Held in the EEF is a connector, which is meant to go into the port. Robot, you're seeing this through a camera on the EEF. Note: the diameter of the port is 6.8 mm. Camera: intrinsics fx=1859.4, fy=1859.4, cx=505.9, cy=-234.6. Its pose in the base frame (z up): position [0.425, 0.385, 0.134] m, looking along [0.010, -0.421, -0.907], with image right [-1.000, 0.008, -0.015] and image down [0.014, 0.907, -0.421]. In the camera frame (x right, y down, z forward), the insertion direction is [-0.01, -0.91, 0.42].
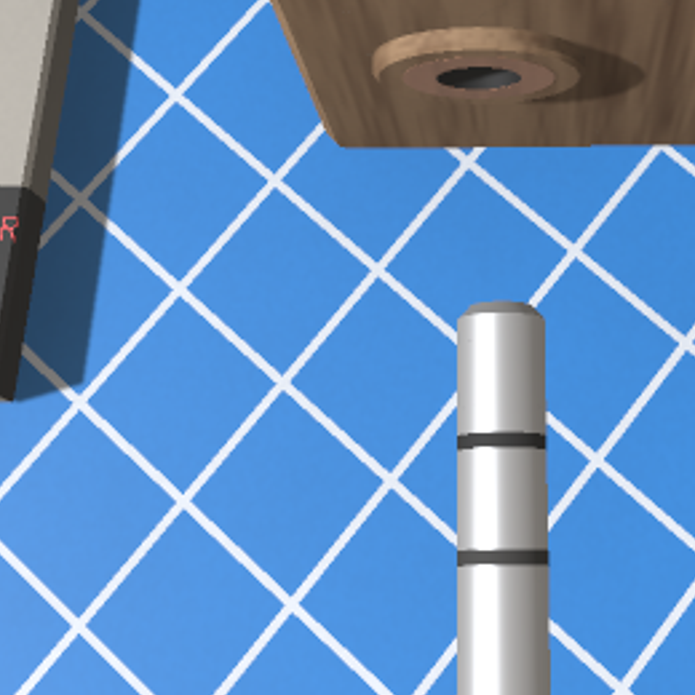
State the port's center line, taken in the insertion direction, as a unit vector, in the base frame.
[0.00, -1.00, 0.00]
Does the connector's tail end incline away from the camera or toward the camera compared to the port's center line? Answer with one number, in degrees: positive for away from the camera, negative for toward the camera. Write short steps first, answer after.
If it were straight, the connector would be seen about 81° from end-on
It's seen about 81° from end-on
Its tail end leans 81 - 81 = 0°
=> 0
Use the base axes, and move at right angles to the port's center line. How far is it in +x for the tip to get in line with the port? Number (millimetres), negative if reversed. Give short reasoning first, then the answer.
Move right ≈ -1.6 mm, along [-1.00, 0.00, -0.02]
Move away from the camera ≈ 4.0 mm, along [0.02, 0.00, -1.00]
x: -1.6 × -1.0 + 4.0 × 0.02 = 1.7 mm
=> 1.7
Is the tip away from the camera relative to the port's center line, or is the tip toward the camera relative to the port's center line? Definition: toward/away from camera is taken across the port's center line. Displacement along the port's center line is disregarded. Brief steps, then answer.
Tip at (501, 306), port at (478, 78)
Gap along the axis ≈ 18.1 mm
Pushed straight in, it lands at (499, 64)
Its miss has a component of 13.8 px toward the camera
Scale that way ≈ 3.49 px/mm
Offset = 13.8 / 3.49 = 4.0 mm
=> toward
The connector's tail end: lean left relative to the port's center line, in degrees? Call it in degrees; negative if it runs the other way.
0
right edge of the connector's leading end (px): (531, 305)
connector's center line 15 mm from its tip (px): (502, 527)
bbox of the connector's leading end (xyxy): [470, 301, 531, 310]
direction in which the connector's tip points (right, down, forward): [-0.01, -0.91, 0.42]
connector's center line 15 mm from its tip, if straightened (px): (502, 527)
